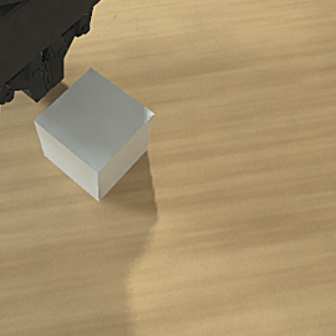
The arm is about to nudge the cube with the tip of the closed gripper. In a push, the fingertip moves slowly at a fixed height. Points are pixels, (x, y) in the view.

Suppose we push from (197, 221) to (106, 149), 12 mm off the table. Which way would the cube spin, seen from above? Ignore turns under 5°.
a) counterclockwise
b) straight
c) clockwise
b

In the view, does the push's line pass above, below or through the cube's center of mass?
Through it

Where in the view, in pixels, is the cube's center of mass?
(95, 136)

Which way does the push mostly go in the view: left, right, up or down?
left
